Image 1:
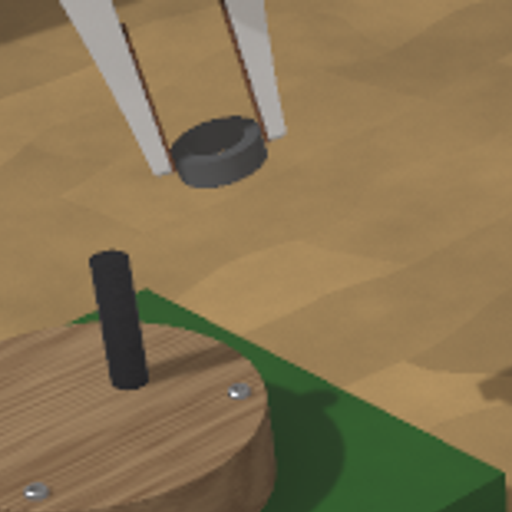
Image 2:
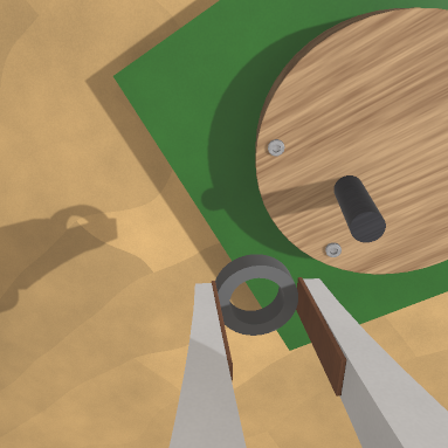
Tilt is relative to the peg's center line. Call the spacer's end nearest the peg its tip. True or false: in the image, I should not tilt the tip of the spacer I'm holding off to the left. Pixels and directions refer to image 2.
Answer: True

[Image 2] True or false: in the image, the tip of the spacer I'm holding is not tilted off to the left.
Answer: False

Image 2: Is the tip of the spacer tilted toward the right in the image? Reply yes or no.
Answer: no

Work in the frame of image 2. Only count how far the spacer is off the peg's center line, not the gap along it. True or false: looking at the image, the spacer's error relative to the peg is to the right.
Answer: False

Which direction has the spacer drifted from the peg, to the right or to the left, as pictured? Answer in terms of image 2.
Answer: It has drifted to the left.

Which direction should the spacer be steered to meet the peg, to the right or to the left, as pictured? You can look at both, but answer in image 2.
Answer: It should be steered to the right.

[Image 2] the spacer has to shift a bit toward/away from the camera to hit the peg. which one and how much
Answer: toward, 6.4 mm
